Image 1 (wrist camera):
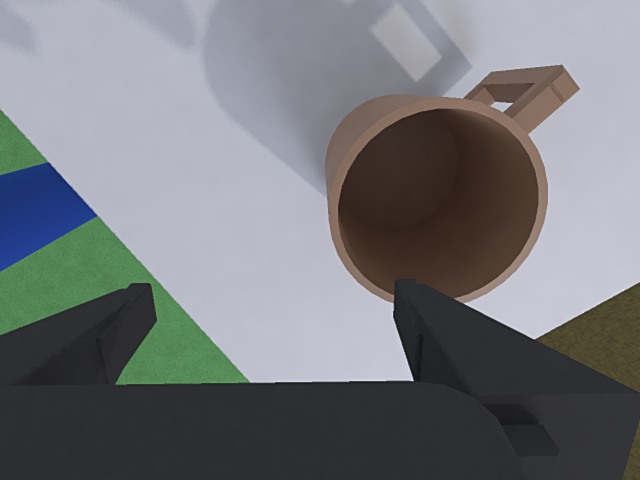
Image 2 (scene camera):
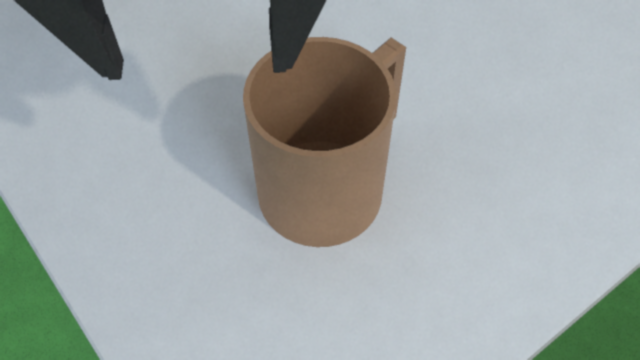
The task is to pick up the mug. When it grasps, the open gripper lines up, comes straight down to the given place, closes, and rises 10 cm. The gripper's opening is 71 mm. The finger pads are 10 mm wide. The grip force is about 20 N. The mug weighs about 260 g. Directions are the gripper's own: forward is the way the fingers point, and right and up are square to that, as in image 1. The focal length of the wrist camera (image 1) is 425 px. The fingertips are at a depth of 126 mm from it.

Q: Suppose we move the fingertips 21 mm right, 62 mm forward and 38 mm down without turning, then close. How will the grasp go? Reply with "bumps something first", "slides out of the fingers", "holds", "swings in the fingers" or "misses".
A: misses

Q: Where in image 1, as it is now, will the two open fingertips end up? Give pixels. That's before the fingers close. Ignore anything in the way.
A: (260, 311) and (413, 309)

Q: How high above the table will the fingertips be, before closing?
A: 83 mm

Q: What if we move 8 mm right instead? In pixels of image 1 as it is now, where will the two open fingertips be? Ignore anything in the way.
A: (180, 301) and (419, 298)

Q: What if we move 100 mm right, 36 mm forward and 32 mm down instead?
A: (447, 327) and (624, 324)
